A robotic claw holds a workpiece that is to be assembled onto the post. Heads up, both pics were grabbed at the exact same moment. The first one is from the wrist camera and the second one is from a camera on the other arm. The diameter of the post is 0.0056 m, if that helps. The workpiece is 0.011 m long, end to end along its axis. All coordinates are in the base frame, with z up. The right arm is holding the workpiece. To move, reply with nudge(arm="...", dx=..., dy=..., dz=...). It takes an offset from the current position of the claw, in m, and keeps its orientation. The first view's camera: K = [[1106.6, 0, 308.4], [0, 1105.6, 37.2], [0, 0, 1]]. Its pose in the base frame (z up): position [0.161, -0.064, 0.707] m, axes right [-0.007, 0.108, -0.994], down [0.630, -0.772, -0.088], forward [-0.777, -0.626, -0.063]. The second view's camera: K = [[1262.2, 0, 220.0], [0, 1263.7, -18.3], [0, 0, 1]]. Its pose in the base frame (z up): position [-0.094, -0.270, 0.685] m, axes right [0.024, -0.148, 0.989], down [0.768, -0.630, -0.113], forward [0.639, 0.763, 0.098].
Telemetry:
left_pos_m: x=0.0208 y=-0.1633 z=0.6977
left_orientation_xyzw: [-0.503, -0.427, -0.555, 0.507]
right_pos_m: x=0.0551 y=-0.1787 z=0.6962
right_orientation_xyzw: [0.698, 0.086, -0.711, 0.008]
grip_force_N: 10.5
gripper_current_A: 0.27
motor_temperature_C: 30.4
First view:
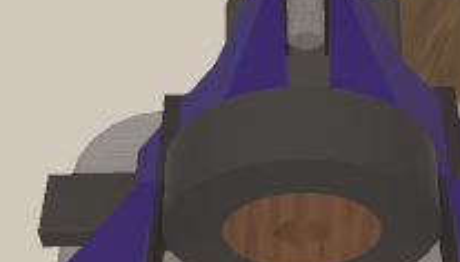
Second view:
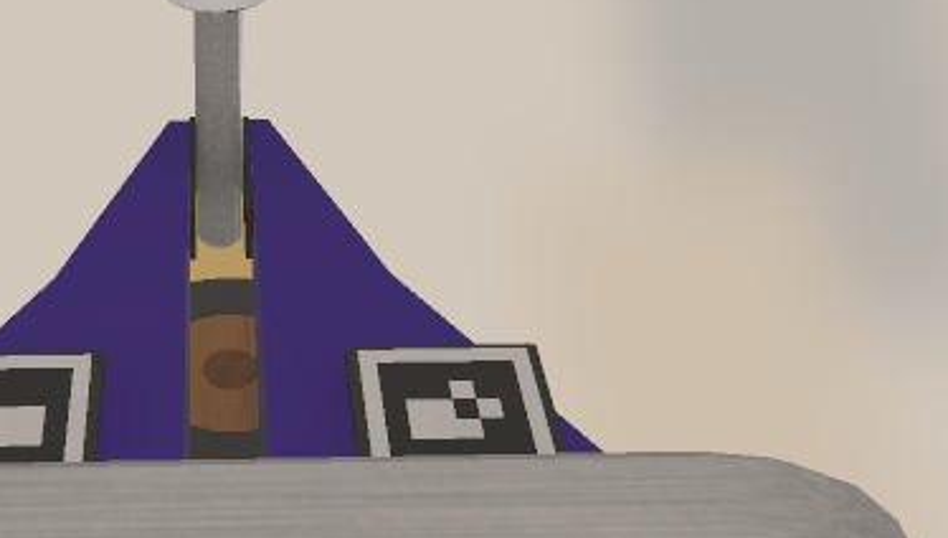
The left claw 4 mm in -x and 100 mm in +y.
nudge(arm="left", dx=-0.0040, dy=0.1000, dz=0.0000)
